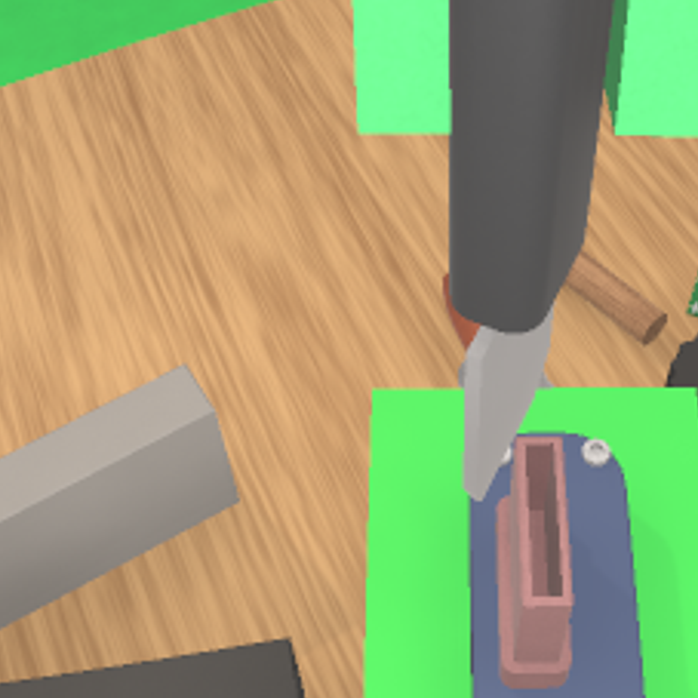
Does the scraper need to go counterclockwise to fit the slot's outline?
Yes

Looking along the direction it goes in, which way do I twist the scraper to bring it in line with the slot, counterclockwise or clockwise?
Twist it 25° counterclockwise.

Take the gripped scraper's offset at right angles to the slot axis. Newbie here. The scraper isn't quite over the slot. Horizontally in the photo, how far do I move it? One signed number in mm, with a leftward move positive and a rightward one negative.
-6.8 mm

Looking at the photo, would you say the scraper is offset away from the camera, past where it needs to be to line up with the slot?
No

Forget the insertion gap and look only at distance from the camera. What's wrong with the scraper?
Too close to the camera.

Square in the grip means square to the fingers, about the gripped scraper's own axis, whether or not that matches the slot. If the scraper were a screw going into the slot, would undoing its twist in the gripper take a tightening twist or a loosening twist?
It would take a loosening twist of 25 degrees.

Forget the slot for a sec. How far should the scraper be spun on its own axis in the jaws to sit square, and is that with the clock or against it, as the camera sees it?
25 degrees against the clock

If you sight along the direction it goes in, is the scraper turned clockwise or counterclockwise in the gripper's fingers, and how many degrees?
Clockwise, 25 degrees
